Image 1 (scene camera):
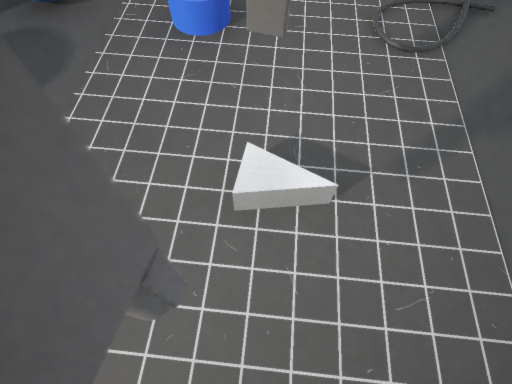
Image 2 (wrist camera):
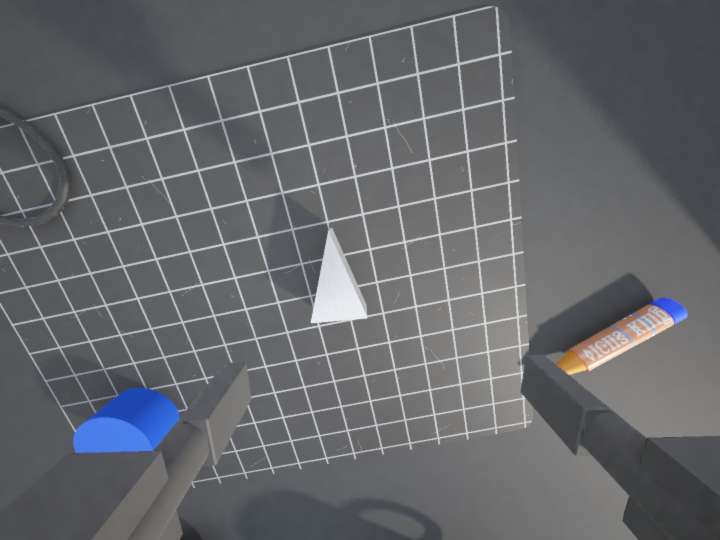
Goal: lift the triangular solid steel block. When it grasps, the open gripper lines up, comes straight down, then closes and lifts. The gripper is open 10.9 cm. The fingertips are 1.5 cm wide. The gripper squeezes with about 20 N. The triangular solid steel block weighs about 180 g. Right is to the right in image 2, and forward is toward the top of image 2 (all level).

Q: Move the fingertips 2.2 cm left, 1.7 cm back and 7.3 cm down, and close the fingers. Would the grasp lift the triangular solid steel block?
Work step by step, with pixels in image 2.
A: Open fingertips: (261, 332) and (421, 328)
Their height above the table: 1.0 cm
Way in: clear.
Between the pads: nothing. They close 0.4 cm to the side of it.
Answer: No
